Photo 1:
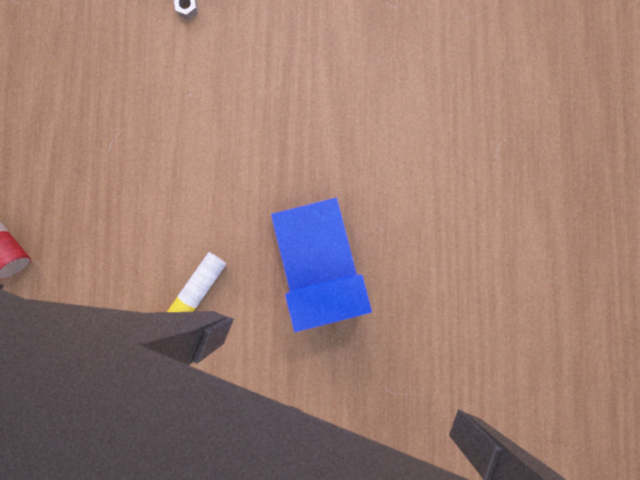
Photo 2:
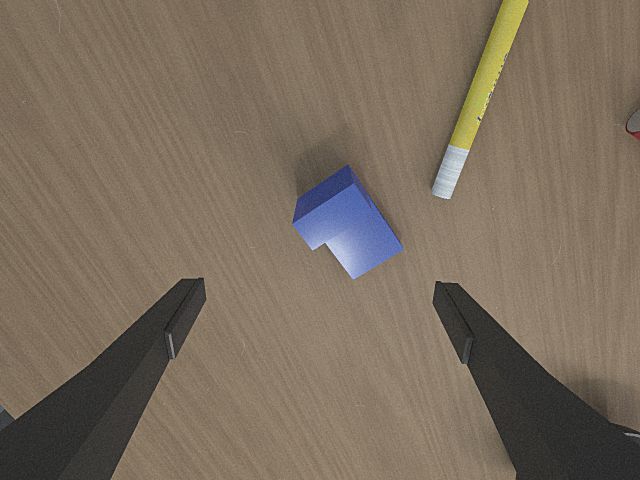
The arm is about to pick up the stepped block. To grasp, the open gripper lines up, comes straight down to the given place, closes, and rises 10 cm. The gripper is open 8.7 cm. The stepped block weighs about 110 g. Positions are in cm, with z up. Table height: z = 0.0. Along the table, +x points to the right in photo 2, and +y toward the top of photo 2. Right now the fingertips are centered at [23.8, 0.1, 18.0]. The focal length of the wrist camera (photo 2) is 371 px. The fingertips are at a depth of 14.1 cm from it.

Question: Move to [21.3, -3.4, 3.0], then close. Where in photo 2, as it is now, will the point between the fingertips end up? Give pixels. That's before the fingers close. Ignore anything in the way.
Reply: [289, 228]

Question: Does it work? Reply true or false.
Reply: false
